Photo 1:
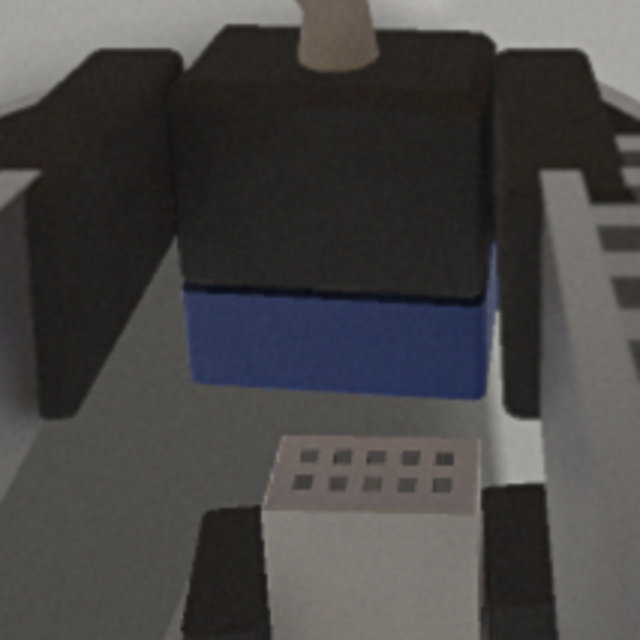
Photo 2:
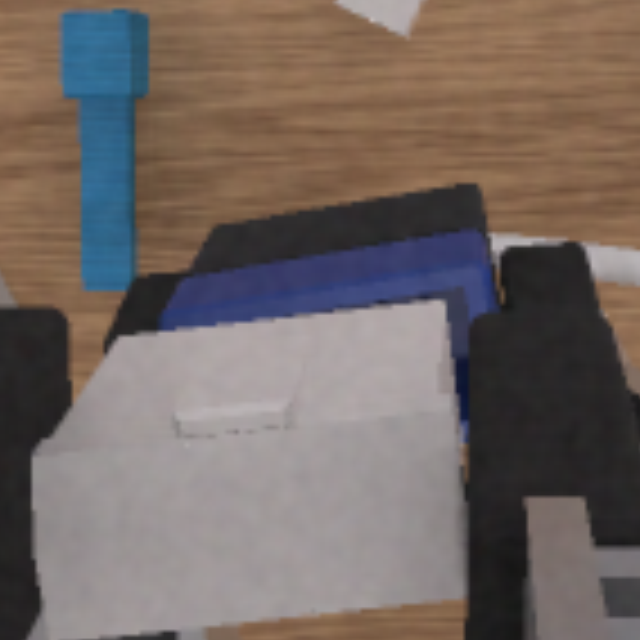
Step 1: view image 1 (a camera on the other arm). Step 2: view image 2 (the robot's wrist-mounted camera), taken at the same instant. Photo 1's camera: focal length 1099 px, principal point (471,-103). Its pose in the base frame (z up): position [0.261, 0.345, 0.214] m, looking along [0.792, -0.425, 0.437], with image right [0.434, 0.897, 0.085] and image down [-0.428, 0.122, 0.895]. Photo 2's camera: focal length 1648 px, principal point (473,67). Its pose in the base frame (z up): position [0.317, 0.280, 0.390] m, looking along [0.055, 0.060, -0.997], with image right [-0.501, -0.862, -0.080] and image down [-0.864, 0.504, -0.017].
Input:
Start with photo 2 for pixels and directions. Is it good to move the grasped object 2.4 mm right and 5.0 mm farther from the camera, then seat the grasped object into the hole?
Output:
Not yet. Twist the grasped object 3° counterclockwise, as seen from its tail end. Then make that move, and push it straight in.
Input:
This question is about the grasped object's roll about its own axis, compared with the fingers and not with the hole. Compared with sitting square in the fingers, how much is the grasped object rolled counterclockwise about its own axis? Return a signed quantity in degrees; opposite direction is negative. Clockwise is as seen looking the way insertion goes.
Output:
+8
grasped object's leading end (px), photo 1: (374,470)
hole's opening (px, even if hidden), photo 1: (351,339)
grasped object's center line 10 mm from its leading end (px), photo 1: (379,562)
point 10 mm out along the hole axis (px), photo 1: (356,446)
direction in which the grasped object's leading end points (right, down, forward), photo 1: [-0.02, -0.96, -0.27]
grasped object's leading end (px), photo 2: (292,389)
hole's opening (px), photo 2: (336,375)
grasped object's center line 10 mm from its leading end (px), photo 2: (270,460)
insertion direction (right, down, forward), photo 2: [-0.01, -0.16, 0.99]
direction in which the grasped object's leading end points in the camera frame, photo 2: [0.00, -0.16, 0.99]
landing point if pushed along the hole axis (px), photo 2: (318,296)
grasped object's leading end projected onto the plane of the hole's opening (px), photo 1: (367,295)
